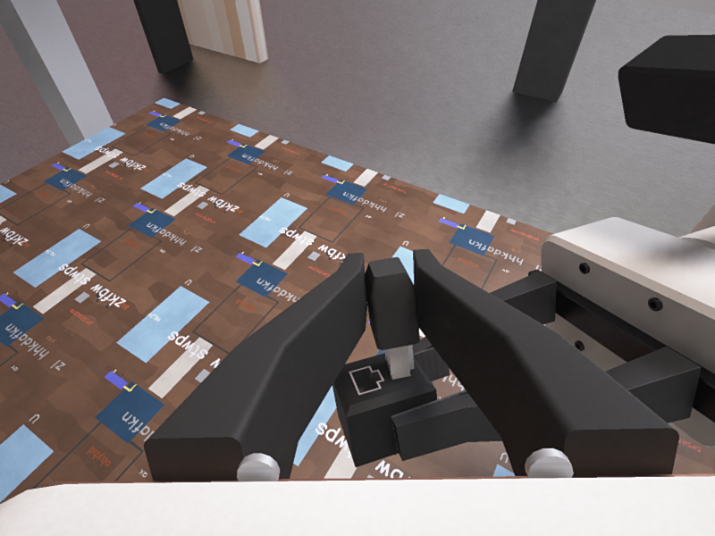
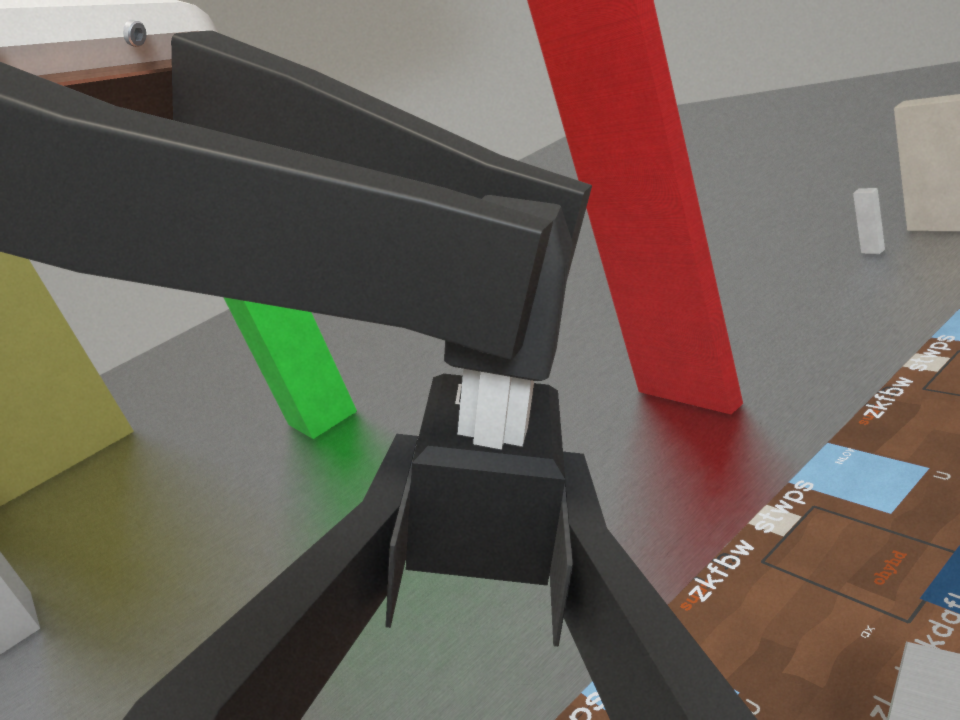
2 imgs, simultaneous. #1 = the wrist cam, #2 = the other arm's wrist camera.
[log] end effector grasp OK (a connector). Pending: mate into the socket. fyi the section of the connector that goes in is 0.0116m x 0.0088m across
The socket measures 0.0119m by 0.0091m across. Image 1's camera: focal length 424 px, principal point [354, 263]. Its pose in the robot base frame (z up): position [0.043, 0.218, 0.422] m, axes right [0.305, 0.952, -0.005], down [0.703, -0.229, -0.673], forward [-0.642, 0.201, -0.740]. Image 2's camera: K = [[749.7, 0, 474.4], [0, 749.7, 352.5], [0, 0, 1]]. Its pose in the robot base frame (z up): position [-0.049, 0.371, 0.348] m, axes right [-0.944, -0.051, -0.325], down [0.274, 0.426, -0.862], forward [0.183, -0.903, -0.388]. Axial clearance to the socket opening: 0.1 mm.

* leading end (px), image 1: [397, 367]
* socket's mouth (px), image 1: [364, 379]
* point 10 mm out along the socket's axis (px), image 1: [361, 357]
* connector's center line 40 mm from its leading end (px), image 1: [387, 269]
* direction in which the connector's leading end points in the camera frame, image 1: [0.13, 0.90, 0.42]
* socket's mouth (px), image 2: [490, 397]
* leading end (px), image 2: [493, 432]
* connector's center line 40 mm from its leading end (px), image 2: [517, 213]
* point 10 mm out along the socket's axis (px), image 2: [495, 351]
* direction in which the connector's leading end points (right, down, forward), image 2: [-0.09, 0.90, 0.43]
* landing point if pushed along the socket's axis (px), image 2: [493, 432]
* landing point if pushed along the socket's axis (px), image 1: [397, 368]
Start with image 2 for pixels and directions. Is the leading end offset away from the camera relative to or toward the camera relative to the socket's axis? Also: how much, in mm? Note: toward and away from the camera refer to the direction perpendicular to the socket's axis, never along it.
toward, 13.0 mm
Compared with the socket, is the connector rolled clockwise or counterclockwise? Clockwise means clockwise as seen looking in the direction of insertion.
clockwise
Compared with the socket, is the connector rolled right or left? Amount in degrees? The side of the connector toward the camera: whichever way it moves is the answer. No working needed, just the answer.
left, 8.4°
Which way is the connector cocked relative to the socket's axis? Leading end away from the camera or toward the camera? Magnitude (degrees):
0.0°
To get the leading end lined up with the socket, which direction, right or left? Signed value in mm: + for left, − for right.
1.2
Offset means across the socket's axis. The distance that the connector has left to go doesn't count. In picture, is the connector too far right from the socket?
Yes
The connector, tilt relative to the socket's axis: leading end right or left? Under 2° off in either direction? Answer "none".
none
